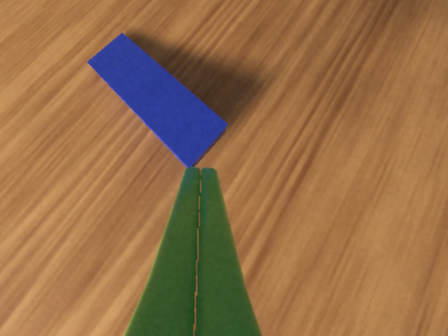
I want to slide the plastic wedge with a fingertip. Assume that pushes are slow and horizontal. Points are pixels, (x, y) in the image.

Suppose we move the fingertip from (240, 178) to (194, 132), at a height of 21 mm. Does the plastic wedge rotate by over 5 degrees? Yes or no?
No
